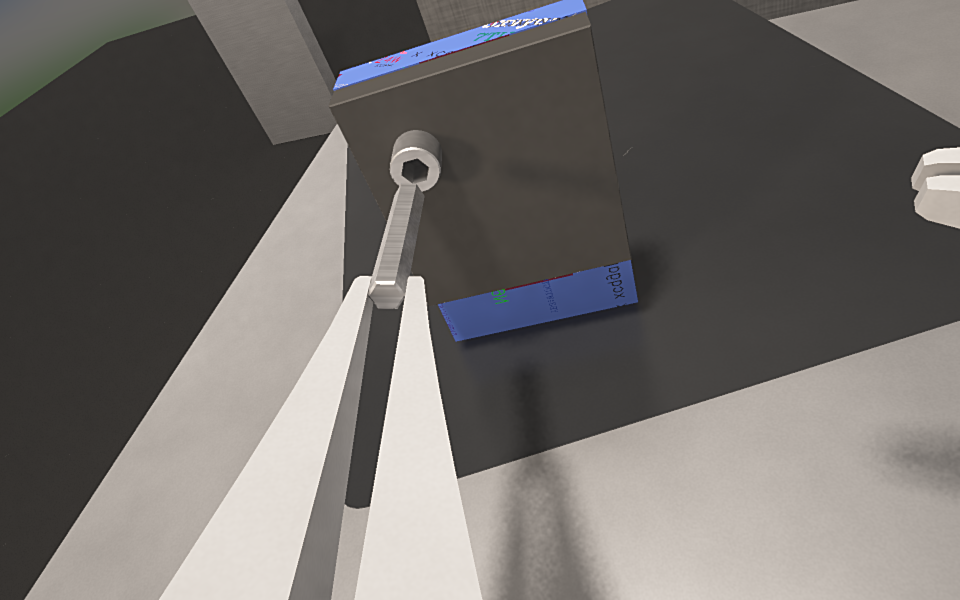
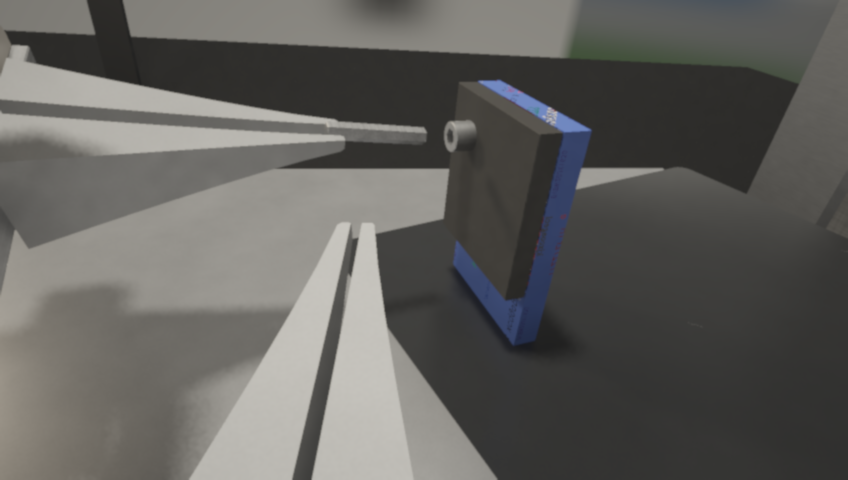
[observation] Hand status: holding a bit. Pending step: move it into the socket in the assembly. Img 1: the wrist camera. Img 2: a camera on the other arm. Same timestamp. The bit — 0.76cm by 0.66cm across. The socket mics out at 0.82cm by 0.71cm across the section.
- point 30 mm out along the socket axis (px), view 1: x=405, y=237
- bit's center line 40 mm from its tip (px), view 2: x=336, y=131
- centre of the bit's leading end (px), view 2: x=423, y=136

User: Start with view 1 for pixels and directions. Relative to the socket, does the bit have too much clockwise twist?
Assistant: Yes.
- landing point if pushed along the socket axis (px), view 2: x=450, y=134
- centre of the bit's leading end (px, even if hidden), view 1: x=409, y=194

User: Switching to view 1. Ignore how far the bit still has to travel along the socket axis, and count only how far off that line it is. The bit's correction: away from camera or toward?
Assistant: Away from the camera.

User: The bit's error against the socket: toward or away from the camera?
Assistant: Toward
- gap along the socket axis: 13.1 mm

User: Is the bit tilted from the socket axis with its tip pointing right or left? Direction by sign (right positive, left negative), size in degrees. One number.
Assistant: 2

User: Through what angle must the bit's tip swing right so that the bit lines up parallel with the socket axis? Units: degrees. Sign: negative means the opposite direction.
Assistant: -2
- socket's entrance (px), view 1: x=415, y=171

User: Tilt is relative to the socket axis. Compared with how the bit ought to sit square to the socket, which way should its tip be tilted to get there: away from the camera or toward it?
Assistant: Toward it

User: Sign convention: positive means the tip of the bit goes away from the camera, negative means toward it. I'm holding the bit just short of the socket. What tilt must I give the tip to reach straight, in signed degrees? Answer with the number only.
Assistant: -7
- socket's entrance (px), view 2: x=450, y=137
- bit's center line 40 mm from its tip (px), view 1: x=389, y=282

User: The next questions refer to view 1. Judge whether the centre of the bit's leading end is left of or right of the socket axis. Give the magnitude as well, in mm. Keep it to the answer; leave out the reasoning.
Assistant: left, 0.5 mm
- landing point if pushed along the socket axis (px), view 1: x=413, y=168

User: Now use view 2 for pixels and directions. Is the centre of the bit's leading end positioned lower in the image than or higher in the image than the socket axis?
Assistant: higher

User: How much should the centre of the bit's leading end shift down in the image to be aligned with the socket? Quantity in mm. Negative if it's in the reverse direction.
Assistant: 1.0
